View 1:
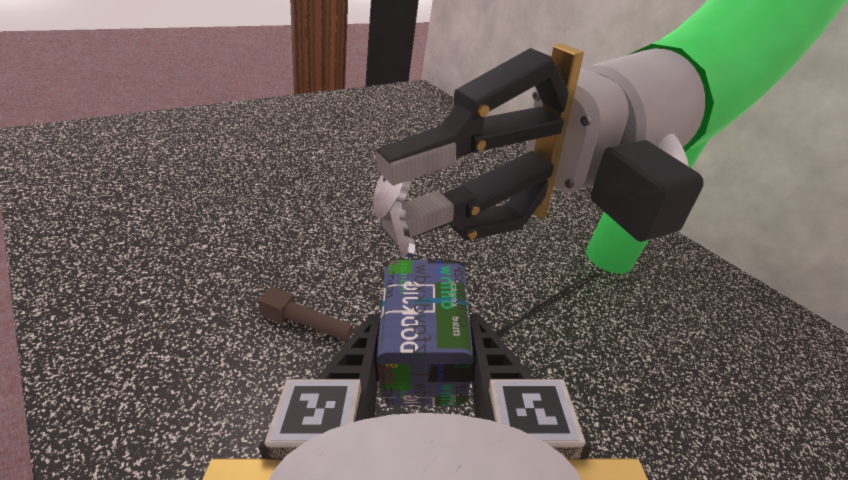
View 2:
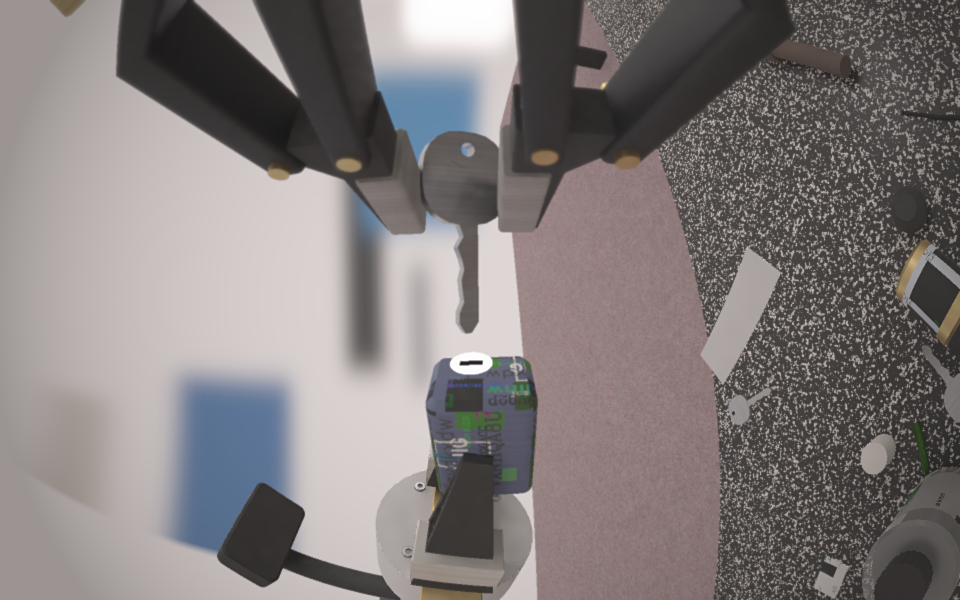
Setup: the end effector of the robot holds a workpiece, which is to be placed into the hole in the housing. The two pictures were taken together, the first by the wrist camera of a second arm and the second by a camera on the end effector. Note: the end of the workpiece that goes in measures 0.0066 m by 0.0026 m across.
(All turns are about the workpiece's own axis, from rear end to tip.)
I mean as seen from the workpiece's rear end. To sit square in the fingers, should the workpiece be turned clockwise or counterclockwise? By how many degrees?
clockwise, 31.4°
